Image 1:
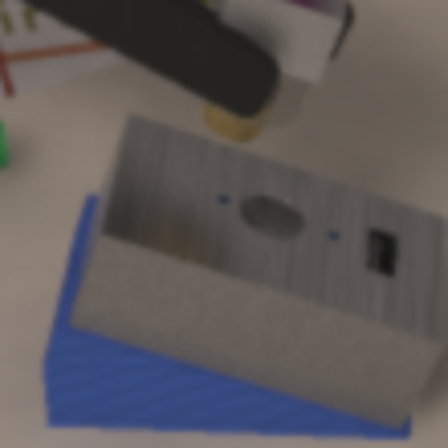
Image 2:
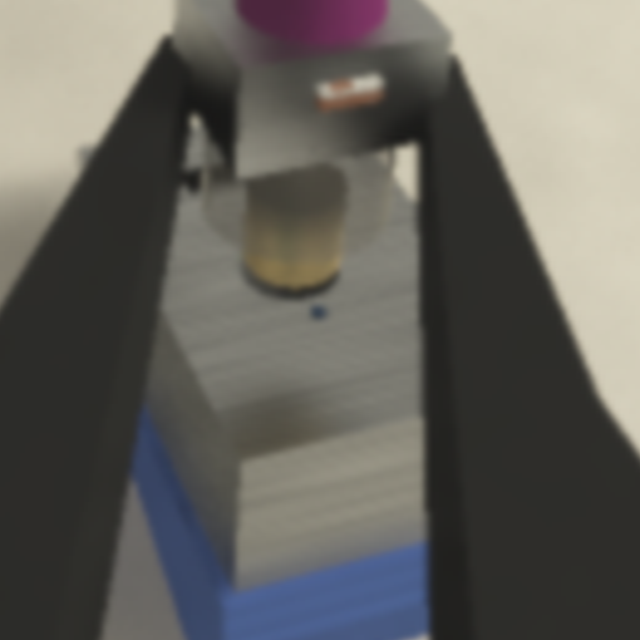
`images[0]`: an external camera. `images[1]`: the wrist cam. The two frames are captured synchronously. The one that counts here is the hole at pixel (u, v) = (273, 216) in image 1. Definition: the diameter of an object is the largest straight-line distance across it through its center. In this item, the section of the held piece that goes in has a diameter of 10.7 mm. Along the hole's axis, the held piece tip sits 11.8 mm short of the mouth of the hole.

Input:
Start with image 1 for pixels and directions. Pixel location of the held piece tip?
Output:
(231,123)

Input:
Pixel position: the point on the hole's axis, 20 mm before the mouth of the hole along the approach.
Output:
(312,124)

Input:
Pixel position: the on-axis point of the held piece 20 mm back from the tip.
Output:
(270,26)

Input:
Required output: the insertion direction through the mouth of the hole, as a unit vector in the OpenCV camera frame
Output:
[-0.32, 0.72, 0.62]

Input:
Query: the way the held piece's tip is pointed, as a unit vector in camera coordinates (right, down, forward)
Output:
[-0.32, 0.72, 0.62]

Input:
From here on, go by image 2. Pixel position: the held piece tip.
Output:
(292,257)

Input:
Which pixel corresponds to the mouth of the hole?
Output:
(288,267)

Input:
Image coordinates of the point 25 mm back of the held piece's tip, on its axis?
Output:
(306,59)

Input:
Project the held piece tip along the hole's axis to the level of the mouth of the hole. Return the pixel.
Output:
(285,339)

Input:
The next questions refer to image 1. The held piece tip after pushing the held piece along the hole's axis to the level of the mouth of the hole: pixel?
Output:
(209,177)

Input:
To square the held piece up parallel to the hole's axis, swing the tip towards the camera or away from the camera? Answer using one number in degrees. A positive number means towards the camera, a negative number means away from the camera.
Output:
0

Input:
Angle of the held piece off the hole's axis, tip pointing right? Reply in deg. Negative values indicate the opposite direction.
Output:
0

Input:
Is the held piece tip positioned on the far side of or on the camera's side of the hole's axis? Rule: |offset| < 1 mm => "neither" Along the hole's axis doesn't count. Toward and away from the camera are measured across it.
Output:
far side

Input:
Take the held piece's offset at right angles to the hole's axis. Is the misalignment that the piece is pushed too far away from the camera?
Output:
Yes
